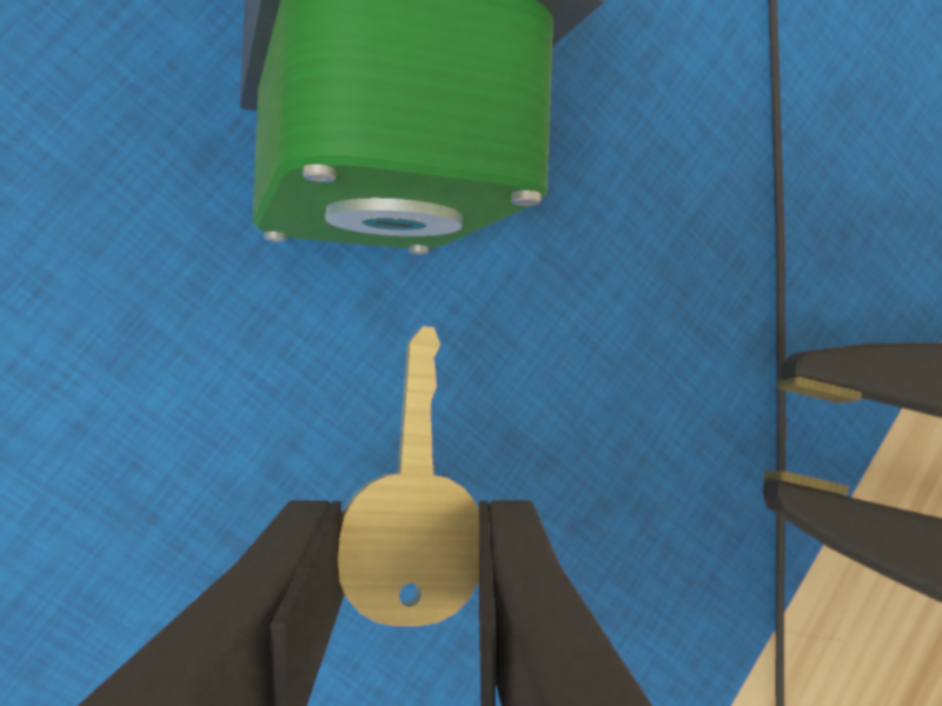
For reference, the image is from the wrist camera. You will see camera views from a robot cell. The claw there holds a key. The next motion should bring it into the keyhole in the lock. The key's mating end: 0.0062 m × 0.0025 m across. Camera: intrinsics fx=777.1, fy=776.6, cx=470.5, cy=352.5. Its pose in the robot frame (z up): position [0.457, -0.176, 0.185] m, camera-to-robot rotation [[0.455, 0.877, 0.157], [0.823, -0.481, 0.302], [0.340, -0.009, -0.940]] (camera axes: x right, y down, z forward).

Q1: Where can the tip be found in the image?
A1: (426, 327)
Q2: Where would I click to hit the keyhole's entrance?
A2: (394, 223)
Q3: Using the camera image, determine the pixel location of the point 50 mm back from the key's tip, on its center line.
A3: (406, 611)
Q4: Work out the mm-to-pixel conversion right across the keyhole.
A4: 5.4
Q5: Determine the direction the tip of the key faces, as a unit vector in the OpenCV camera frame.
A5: [0.06, -0.99, 0.11]
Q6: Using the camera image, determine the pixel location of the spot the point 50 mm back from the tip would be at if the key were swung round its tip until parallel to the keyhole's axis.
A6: (416, 605)
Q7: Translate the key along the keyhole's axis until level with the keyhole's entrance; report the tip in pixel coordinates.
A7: (431, 221)
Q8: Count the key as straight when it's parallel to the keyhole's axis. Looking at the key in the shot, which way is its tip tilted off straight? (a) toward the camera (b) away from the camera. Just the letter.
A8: b
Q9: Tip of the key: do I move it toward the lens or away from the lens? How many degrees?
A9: Toward the lens, 5°
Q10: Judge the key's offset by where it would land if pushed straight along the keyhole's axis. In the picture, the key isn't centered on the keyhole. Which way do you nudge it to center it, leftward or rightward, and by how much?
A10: Leftward, 7 mm
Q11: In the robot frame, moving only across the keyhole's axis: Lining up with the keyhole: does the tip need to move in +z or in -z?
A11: -z
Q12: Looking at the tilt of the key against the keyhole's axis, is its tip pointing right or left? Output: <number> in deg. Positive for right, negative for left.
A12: 2
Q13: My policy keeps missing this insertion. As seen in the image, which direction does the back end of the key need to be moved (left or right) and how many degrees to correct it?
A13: Right, 2 degrees
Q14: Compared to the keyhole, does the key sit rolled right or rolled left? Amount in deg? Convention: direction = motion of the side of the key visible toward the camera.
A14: left, 2°
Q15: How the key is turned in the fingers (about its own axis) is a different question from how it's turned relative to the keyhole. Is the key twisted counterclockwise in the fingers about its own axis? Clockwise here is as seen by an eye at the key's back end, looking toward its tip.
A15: no
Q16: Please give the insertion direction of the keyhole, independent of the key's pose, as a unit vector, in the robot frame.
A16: [-0.86, 0.52, 0.00]
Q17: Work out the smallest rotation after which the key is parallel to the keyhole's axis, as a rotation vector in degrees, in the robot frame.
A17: [2, 4, 3]
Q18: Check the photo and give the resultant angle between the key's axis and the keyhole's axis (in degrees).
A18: 5°
